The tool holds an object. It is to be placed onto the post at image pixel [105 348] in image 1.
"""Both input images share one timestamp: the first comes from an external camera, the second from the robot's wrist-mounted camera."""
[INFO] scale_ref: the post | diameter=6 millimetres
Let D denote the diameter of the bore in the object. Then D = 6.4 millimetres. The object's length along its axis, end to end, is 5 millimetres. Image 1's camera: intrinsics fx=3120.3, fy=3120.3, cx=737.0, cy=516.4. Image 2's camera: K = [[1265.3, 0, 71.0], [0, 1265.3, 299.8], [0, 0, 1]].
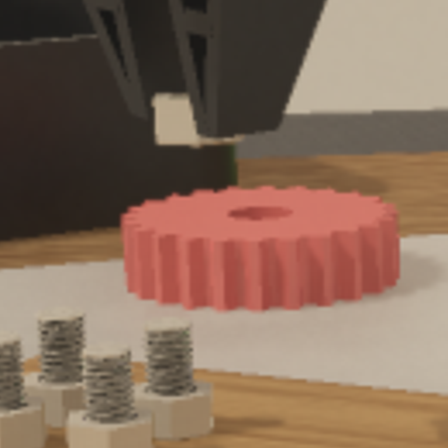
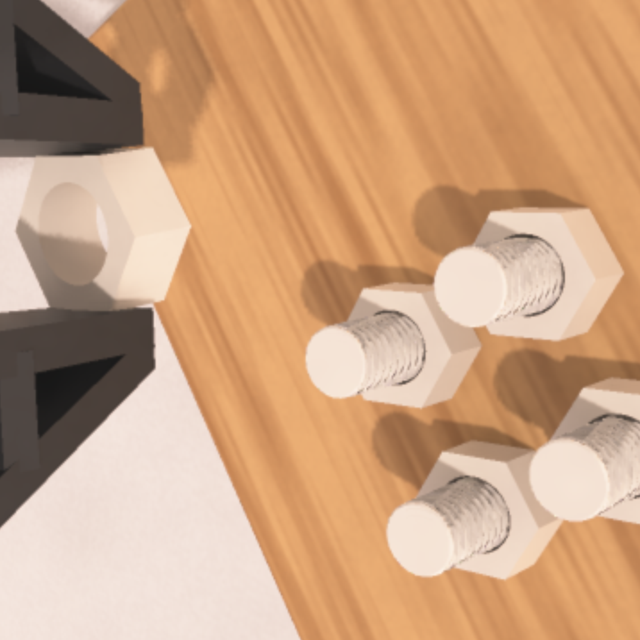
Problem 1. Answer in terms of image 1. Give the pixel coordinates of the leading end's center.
(199, 140)
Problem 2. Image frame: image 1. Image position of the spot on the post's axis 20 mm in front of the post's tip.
(95, 178)
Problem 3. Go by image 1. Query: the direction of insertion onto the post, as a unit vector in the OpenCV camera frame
[0.00, 0.96, 0.30]
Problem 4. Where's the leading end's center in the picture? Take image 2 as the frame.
(130, 222)
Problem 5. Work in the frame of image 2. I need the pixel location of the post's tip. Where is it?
(468, 287)
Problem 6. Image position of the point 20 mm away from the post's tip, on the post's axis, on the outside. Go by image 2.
(300, 324)
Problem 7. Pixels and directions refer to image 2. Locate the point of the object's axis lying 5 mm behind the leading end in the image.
(73, 233)
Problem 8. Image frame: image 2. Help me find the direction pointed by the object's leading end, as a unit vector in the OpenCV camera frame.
[0.74, -0.18, 0.65]
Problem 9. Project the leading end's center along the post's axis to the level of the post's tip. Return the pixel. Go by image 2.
(348, 198)
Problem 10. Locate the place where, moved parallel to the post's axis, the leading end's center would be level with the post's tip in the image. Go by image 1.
(210, 345)
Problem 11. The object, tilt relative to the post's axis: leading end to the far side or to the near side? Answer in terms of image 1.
near side
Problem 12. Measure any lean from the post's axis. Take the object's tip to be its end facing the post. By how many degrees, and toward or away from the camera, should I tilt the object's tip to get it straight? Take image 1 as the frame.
4 degrees, away from the camera.
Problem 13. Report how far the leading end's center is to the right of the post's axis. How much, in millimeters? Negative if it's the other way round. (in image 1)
11.9
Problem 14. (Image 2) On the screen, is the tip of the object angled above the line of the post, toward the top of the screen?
Yes
